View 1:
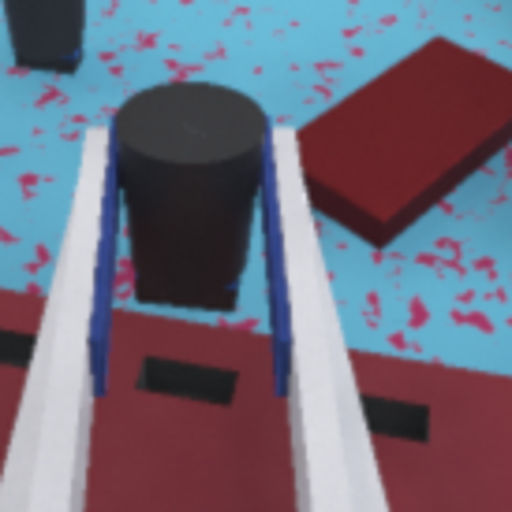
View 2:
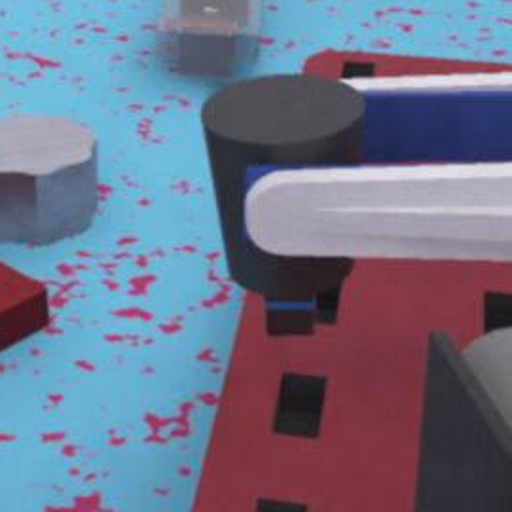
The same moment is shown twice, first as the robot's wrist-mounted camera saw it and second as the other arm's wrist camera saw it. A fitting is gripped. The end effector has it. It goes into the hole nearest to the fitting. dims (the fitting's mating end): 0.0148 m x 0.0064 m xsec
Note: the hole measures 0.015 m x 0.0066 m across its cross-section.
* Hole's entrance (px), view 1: (186, 380)
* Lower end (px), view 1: (188, 294)
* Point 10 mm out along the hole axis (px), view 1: (186, 335)
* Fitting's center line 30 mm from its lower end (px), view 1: (190, 121)
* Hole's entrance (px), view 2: (299, 404)
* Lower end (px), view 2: (292, 307)
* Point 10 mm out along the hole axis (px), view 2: (304, 346)
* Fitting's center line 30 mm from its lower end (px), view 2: (281, 109)
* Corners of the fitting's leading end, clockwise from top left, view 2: (273, 280), (316, 280), (313, 335), (267, 336)
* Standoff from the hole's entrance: 16 mm
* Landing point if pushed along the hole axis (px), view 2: (285, 403)
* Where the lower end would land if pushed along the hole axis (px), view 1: (188, 369)
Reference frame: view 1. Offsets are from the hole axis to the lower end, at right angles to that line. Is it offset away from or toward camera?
Away
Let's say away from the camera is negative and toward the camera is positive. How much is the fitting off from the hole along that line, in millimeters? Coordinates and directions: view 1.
-2 mm
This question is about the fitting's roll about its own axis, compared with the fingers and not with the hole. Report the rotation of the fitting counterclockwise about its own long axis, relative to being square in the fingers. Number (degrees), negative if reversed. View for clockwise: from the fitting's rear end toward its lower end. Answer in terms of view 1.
-9
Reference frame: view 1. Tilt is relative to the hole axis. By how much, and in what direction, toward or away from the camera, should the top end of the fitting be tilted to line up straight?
6° toward the camera
